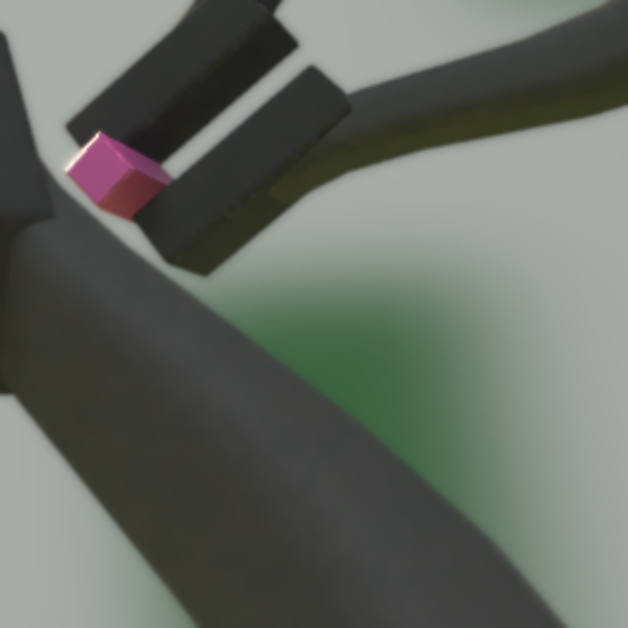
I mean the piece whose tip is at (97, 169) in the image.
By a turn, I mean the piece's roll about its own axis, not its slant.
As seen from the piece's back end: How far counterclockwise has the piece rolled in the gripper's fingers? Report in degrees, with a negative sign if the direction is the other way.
-7

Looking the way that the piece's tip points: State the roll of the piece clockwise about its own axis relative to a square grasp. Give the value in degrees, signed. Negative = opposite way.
7
